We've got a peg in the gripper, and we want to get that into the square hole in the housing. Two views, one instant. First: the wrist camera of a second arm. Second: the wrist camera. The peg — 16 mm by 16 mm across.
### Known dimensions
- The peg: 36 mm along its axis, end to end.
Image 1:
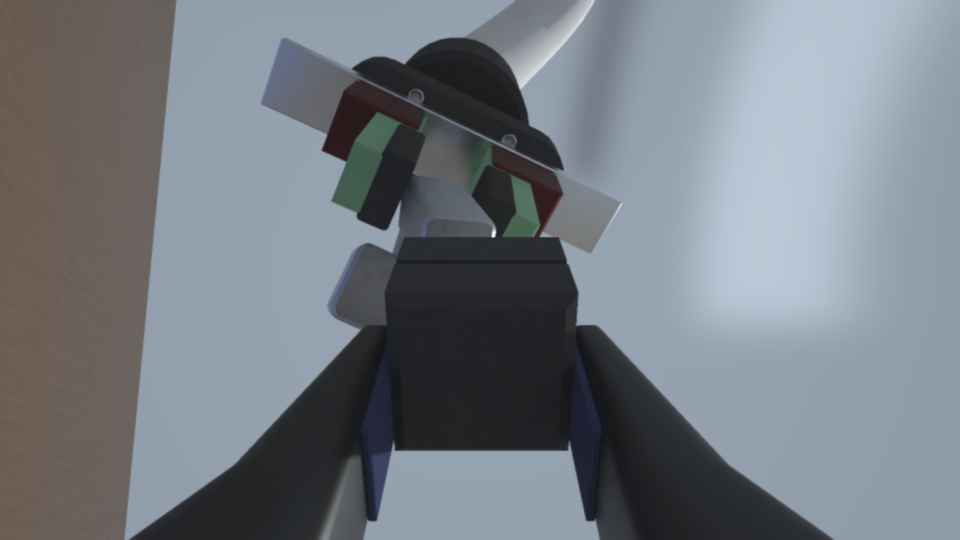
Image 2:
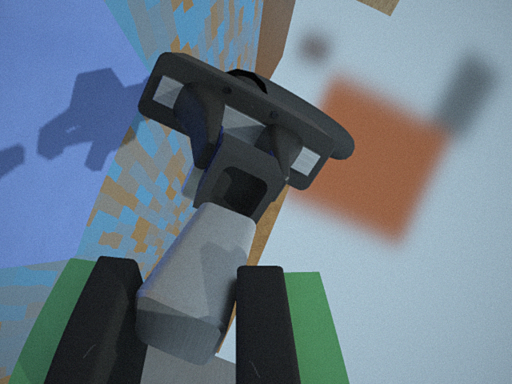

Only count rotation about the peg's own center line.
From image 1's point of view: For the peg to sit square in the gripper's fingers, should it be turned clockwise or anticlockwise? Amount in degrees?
17 degrees clockwise

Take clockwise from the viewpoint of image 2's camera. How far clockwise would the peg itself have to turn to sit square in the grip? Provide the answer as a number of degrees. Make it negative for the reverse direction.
-17

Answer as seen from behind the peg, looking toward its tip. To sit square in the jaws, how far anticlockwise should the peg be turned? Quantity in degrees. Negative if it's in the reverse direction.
17
